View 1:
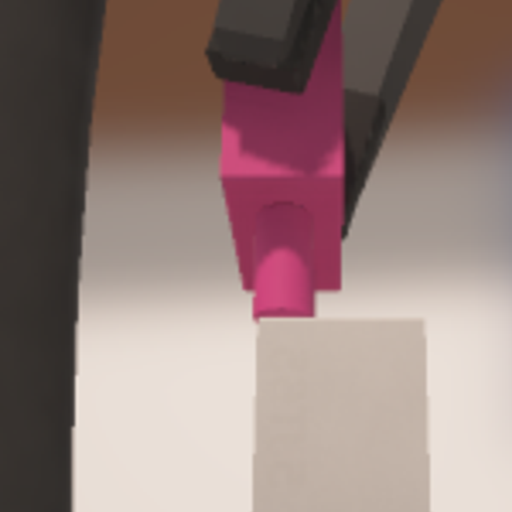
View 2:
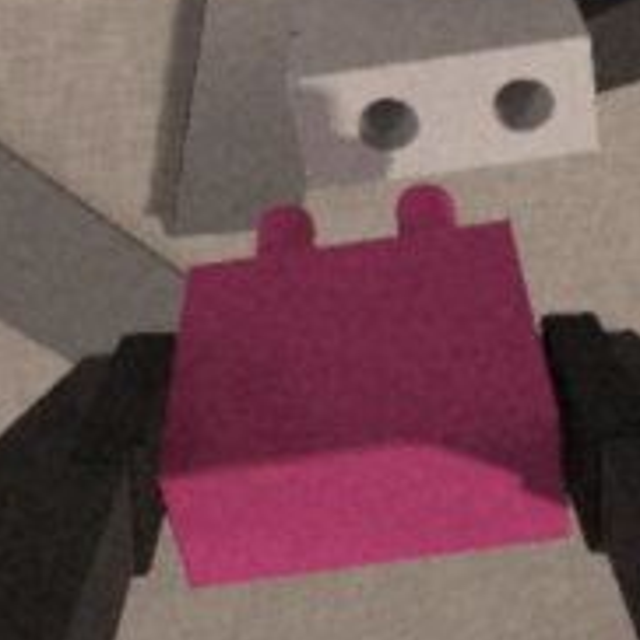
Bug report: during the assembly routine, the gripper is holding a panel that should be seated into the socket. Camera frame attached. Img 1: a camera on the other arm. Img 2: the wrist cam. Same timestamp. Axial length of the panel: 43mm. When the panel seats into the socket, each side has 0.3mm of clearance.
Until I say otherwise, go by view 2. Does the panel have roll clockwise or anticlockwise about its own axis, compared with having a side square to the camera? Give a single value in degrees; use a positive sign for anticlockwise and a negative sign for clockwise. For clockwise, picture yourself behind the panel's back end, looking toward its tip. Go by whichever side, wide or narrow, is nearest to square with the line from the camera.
7.0
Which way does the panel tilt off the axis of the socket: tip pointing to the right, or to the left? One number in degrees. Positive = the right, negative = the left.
-0.4
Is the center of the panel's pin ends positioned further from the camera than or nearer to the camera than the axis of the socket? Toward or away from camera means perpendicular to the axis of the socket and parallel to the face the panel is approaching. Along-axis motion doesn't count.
Further
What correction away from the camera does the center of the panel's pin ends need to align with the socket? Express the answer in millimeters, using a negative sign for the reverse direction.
-7.3
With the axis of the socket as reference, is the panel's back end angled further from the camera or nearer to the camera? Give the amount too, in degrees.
Further, 0.1°
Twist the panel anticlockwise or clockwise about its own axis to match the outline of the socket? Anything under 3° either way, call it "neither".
neither
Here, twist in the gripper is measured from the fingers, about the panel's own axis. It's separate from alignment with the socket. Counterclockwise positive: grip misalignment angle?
+7.1°
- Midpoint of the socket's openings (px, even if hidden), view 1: (339, 373)
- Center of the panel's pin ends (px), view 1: (285, 347)
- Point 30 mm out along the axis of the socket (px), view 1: (340, 133)
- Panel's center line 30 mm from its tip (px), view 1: (289, 132)
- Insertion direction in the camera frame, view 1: [0.00, 0.93, -0.37]
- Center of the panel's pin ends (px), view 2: (355, 214)
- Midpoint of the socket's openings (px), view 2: (455, 116)
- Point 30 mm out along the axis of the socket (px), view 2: (484, 272)
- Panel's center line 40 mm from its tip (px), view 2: (367, 484)
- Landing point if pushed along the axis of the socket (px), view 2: (354, 177)
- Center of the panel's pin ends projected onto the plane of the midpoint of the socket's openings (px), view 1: (284, 409)
